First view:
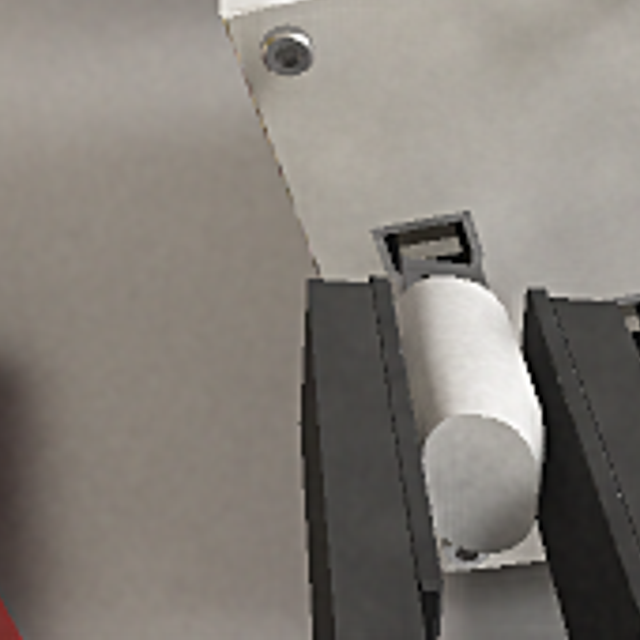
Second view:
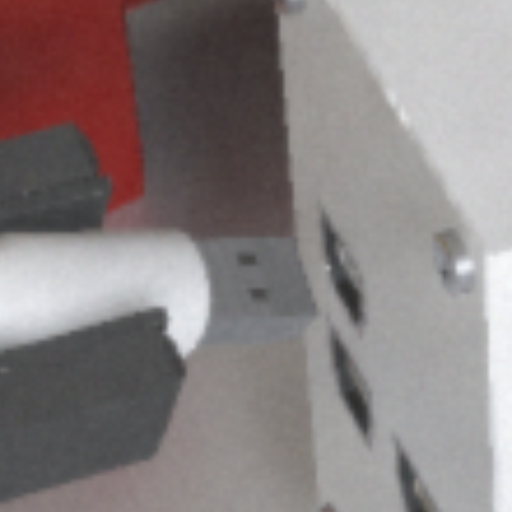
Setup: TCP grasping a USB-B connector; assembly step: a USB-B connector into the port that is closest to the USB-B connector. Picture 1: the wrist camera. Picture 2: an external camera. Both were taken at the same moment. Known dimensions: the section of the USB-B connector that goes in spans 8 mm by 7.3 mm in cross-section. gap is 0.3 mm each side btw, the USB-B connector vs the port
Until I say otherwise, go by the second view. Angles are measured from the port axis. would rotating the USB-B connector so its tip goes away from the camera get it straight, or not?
no
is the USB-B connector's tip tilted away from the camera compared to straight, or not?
yes
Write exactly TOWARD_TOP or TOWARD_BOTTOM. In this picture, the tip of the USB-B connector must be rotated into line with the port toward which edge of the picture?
TOWARD_TOP
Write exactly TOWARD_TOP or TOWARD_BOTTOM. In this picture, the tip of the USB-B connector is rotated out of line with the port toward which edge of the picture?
TOWARD_BOTTOM
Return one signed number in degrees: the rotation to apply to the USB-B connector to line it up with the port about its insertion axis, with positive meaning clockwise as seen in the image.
-19
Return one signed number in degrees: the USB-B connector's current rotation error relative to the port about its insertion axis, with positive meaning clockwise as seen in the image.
19
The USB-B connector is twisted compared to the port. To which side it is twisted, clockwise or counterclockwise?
Clockwise
